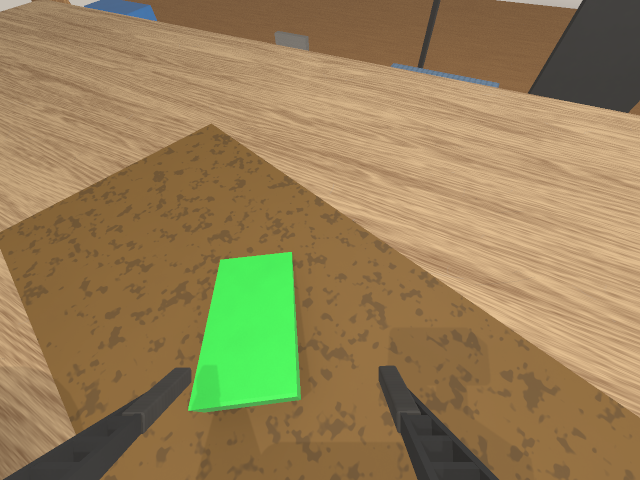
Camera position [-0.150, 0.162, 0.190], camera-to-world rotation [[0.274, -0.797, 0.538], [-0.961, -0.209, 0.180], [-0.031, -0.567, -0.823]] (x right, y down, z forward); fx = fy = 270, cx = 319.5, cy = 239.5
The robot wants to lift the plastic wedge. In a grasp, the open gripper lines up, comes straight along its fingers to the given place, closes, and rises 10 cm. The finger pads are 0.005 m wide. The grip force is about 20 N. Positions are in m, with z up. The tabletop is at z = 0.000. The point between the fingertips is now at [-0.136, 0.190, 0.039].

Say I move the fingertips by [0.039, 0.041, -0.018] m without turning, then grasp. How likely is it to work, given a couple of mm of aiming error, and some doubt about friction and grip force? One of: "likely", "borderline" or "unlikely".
unlikely
